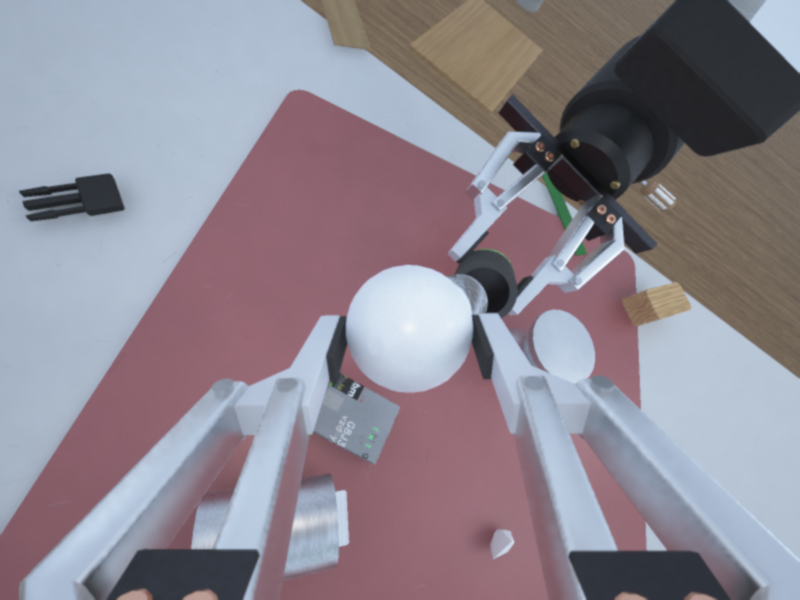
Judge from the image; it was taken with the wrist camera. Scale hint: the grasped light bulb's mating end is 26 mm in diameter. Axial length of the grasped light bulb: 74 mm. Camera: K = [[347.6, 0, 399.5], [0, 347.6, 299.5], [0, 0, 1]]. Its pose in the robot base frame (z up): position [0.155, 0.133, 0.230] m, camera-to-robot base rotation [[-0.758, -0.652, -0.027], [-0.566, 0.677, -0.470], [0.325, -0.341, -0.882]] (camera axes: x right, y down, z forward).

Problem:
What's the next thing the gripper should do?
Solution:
Tilt the grasped light bulb's tail end 15° right and 6° away from the camera, pivoting on its leading end. Move the grasped light bulb 9.7 mm right and 1.0 mm away from the camera. Then push it straight in.

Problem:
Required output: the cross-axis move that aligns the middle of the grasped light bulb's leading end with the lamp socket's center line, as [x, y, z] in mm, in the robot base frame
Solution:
[-8.6, -2.8, 3.5]
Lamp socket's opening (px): (483, 292)
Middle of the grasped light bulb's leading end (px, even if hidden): (461, 300)
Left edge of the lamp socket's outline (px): (457, 288)
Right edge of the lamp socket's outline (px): (509, 296)
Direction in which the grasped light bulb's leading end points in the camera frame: [0.48, -0.17, 0.86]
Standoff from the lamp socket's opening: 21.0 mm
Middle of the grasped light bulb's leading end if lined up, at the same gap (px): (481, 306)
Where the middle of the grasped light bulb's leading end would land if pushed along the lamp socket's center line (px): (464, 287)
